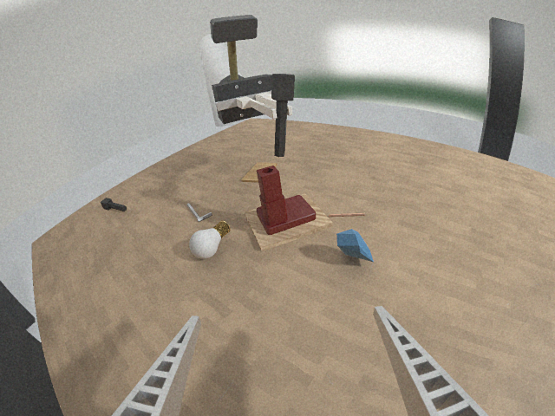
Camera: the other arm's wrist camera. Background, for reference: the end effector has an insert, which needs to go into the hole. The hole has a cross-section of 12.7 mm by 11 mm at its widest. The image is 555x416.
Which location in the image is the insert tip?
[279, 155]

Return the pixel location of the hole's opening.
[267, 170]

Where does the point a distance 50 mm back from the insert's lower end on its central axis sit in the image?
[281, 107]

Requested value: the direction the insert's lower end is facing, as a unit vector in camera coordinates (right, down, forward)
[-0.04, 0.84, 0.53]

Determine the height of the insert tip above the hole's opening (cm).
1.3 cm

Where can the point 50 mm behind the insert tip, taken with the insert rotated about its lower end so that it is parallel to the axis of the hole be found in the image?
[273, 108]

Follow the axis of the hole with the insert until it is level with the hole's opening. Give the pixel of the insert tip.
[281, 166]

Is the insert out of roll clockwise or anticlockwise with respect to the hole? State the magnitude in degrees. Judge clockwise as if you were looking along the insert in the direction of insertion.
Can't tell exactly from this view: somewhere between 25° clockwise and 16° anticlockwise. A closer look or another angle would help.

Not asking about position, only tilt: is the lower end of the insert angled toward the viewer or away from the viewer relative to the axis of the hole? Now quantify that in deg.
Toward, 2°

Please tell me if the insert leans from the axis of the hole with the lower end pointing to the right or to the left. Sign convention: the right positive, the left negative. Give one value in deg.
-10

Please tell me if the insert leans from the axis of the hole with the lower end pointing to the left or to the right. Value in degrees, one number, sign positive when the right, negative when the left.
-10

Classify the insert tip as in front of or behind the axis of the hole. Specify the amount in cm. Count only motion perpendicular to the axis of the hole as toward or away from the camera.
Hard to tell from this view: somewhere between 0.3 cm behind and 1.4 cm behind. A closer look or another angle would help.

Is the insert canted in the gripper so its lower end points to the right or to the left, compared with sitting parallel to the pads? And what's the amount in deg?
Left, 10°
